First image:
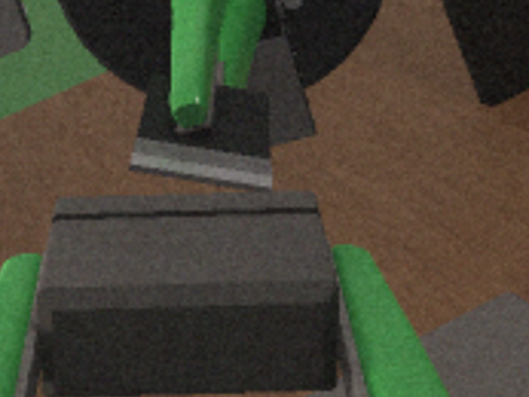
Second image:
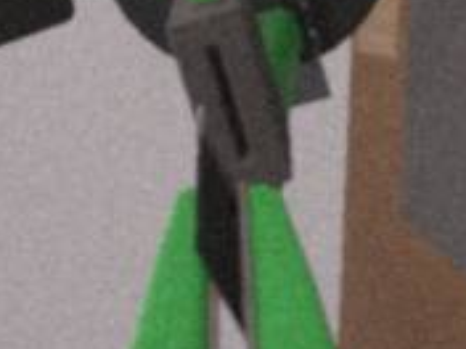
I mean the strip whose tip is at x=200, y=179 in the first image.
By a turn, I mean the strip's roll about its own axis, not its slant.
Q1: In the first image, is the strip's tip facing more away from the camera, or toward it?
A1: Toward

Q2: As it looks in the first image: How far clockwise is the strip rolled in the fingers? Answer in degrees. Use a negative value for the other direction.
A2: 26

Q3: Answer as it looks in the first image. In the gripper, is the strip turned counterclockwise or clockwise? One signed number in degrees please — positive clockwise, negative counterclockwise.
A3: 26

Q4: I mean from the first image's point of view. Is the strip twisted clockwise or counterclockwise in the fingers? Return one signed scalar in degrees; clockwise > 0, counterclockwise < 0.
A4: 26

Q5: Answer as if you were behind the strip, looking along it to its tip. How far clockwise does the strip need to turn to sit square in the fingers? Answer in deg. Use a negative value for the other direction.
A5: 26
